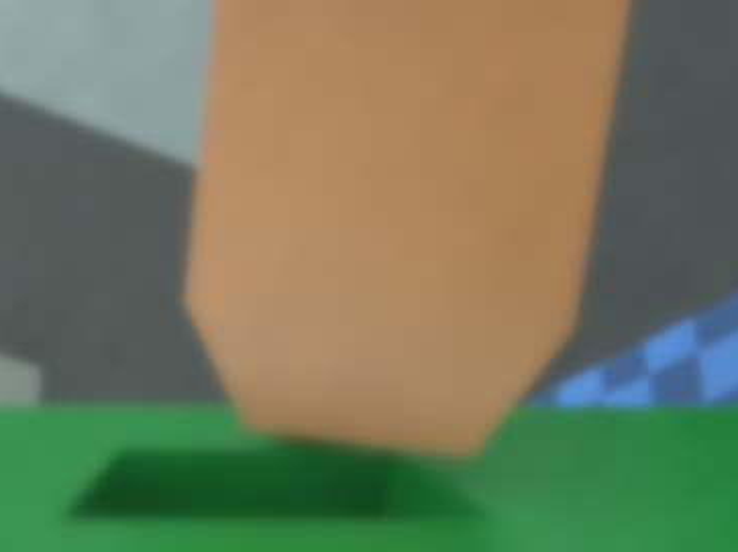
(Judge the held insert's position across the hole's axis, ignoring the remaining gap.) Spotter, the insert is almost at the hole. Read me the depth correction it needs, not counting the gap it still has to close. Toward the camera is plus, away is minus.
+2.7 mm
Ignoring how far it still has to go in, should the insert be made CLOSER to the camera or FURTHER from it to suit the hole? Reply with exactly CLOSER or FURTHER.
CLOSER
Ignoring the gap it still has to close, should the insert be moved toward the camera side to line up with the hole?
Yes
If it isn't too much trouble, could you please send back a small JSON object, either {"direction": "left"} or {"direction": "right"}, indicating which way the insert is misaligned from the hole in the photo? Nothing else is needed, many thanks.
{"direction": "right"}
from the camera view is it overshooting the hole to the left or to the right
to the right
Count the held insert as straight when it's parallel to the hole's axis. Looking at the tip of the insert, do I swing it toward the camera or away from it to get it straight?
Away
